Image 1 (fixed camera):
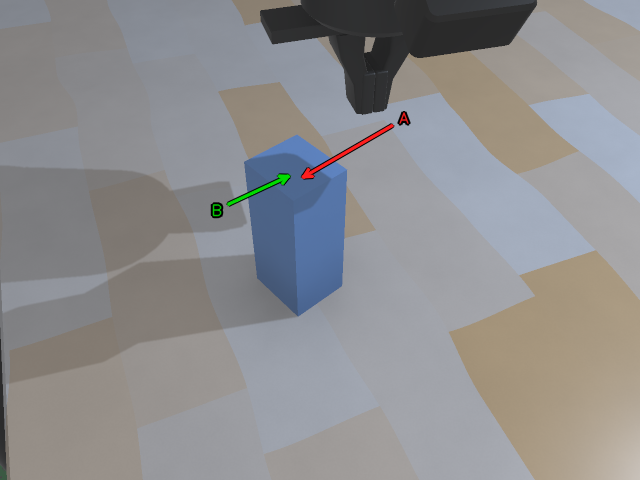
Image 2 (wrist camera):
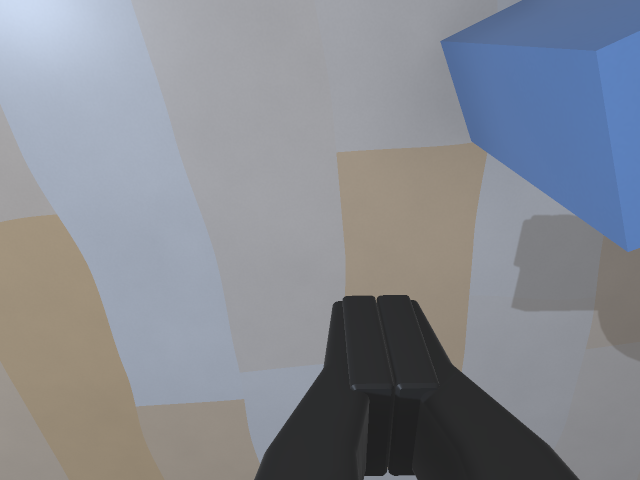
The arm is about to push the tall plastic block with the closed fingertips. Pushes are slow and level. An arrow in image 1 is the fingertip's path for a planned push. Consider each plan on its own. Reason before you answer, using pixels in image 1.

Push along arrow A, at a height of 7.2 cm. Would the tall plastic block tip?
Center of mass: (297, 229)
Path: (392, 125) to (303, 176)
The push is 7.2 cm up, and the edge of the base is 1.6 cm past the center of mass.
Tipping takes table friction over about 0.2, and most tables have more.
Answer: Yes

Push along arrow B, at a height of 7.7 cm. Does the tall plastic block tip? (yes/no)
Center of mass: (297, 229)
Path: (228, 204) to (288, 176)
The push is 7.7 cm up, and the edge of the base is 1.6 cm past the center of mass.
Tipping takes table friction over about 0.2, and most tables have more.
Answer: yes
